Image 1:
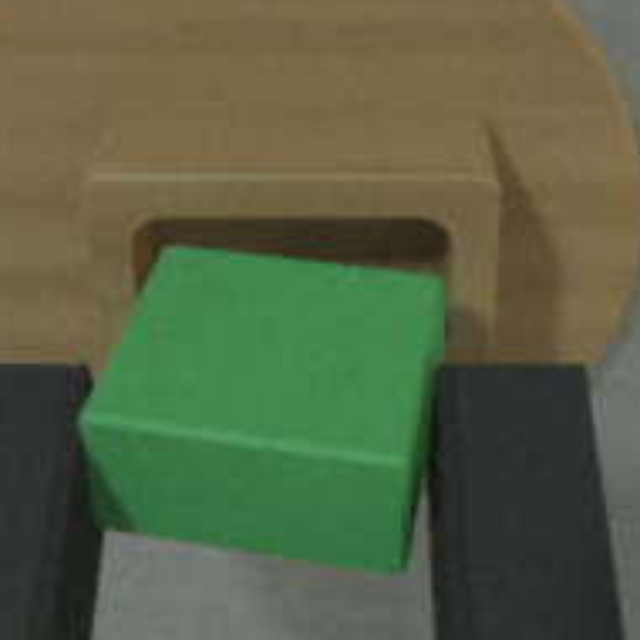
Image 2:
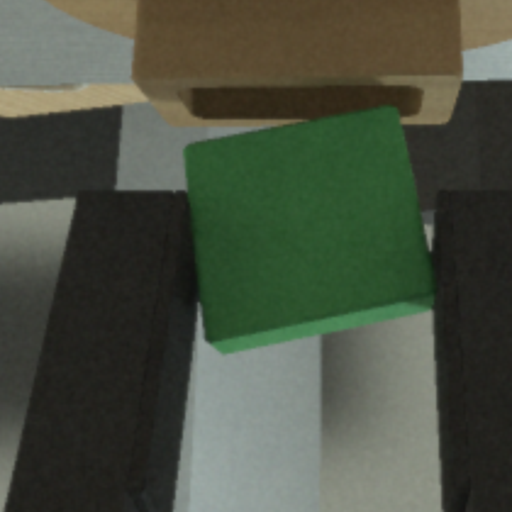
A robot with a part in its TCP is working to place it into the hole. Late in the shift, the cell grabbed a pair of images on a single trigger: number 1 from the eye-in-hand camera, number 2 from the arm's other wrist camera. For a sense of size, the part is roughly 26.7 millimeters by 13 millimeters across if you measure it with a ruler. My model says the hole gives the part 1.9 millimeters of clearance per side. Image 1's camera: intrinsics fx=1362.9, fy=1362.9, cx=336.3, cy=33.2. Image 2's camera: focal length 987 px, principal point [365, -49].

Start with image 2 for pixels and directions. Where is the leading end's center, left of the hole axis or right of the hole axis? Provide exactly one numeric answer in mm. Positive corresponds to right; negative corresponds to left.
-1
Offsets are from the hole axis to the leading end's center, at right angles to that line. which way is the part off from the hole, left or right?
left
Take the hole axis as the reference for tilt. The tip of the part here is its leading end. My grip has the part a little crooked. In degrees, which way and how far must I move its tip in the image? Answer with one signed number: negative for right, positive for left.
-10.3°
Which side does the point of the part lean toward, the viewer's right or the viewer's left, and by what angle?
The viewer's left, 10.3°
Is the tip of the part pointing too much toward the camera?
No
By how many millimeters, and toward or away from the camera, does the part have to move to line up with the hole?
1 mm toward the camera.
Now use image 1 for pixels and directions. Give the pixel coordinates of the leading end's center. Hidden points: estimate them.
[303, 312]
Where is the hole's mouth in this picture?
[293, 292]
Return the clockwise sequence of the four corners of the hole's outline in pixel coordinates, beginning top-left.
[130, 216], [453, 217], [448, 364], [141, 363]
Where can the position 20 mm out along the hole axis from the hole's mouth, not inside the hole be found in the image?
[283, 429]
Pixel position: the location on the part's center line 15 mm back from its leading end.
[265, 427]
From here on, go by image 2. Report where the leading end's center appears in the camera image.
[293, 138]
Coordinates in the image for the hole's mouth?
[303, 103]
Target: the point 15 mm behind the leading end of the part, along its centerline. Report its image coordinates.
[313, 257]
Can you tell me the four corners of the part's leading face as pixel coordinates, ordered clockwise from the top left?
[185, 143], [393, 103], [391, 133], [200, 170]
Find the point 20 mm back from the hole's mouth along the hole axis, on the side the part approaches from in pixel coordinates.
[300, 266]
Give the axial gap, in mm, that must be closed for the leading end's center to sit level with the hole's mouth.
4 mm
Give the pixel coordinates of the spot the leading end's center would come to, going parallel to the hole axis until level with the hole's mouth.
[294, 105]
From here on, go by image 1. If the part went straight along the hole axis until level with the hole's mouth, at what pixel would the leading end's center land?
[305, 286]
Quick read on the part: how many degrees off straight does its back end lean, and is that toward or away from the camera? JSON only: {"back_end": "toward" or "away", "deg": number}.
{"back_end": "away", "deg": 5.7}
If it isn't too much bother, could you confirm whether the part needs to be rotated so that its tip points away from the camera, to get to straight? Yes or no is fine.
Yes
